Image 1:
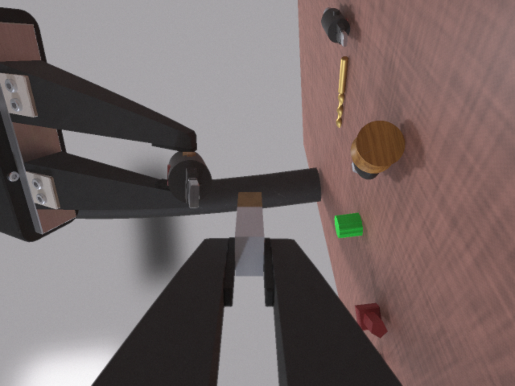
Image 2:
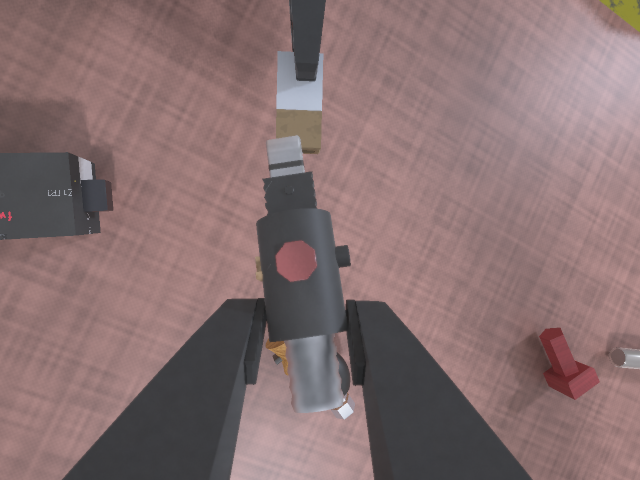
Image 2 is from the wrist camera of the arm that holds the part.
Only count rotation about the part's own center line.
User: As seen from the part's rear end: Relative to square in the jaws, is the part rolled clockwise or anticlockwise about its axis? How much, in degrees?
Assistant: anticlockwise, 4°
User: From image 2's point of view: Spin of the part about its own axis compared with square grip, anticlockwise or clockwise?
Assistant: anticlockwise
